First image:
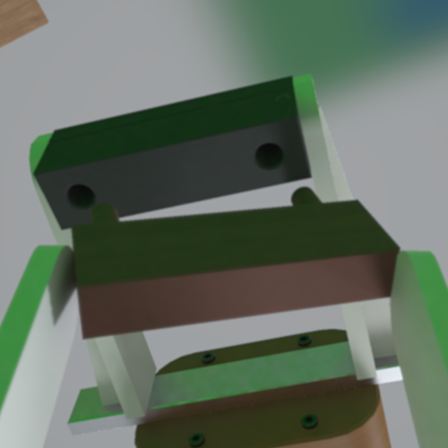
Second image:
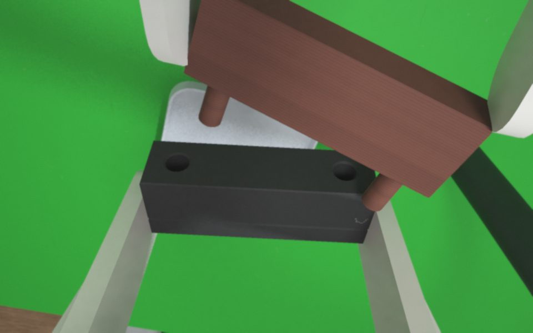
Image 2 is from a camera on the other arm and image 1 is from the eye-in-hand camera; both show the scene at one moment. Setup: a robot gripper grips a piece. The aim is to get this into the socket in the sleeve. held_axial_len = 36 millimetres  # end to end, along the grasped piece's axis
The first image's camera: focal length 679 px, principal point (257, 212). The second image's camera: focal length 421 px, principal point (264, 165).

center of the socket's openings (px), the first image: (173, 176)
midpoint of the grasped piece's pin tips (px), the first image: (206, 204)
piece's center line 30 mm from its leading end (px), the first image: (240, 275)
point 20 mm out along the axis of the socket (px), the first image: (165, 224)
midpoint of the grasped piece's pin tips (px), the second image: (289, 161)
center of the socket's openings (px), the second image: (261, 166)
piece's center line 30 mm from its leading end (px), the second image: (340, 69)
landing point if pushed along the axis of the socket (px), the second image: (287, 180)
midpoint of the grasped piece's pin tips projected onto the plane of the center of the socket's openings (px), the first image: (208, 187)
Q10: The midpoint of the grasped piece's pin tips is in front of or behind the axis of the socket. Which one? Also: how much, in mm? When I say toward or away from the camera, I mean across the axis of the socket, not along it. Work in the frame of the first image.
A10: behind, 1.8 mm
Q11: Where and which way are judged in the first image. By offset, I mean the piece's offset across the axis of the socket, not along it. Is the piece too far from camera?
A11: Yes
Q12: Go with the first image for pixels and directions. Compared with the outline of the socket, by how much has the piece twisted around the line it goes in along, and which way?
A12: Clockwise, 18°.
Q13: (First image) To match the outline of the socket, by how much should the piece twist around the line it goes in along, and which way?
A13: Anticlockwise, 18°.
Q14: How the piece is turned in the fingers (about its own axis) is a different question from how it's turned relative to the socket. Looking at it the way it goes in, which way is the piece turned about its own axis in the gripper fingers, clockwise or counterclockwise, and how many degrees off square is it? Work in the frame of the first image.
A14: 2° clockwise
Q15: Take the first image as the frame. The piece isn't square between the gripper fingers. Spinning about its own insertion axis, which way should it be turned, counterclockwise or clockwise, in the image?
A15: counterclockwise
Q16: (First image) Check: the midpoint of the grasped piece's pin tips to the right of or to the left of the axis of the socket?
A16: right
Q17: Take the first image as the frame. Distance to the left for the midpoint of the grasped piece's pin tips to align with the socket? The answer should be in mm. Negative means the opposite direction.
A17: 8.8
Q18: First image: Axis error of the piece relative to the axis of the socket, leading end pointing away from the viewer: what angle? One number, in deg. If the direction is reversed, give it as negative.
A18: 7
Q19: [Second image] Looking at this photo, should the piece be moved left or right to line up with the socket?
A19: It should be moved left.
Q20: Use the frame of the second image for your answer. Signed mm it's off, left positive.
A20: -7.7 mm
